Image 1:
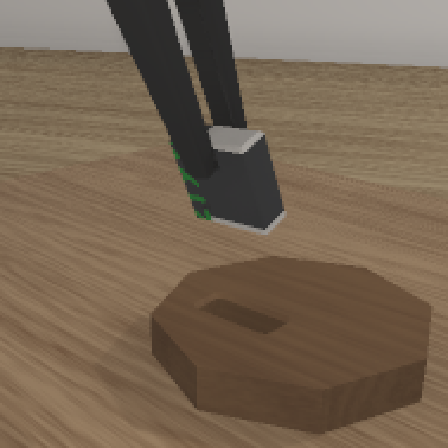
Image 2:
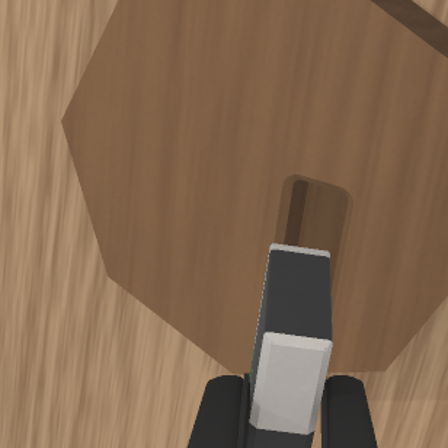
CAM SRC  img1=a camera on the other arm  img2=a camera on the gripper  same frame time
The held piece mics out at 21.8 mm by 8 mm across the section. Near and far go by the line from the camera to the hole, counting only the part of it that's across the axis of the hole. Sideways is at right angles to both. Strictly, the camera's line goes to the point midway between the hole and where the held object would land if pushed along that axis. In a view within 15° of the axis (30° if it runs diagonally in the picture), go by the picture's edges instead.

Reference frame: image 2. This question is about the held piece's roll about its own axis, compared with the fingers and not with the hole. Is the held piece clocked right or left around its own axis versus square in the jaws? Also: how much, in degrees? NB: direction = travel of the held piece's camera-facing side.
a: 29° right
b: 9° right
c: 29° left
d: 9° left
b
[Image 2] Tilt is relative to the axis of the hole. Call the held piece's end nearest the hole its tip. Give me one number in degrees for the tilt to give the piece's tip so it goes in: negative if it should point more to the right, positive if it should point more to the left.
-20°
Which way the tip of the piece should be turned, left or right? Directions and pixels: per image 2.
It should be turned to the right.
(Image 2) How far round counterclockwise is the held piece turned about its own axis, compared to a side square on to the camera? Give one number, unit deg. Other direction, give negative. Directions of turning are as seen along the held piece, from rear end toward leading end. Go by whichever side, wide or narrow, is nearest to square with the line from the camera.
-7
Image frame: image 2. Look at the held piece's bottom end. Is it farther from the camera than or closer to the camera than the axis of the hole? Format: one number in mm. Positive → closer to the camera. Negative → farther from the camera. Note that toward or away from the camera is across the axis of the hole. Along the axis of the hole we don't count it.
8.9
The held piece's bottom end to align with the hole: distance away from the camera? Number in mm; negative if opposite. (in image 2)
8.9
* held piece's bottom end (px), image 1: (240, 219)
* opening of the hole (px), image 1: (241, 311)
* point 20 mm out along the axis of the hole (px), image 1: (242, 241)
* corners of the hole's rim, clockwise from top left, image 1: (196, 304), (219, 293), (287, 318), (265, 332)
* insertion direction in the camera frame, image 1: [0.00, 0.91, 0.41]
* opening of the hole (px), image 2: (307, 252)
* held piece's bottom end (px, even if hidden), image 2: (288, 312)
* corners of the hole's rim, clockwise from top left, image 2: (291, 180), (346, 197), (323, 322), (271, 304)
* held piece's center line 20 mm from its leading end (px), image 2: (285, 400)
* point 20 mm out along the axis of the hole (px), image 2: (259, 302)
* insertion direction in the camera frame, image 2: [0.36, -0.40, 0.84]
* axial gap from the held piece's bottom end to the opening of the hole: 29.5 mm
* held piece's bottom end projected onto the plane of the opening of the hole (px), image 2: (357, 235)
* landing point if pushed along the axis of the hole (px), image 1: (239, 329)
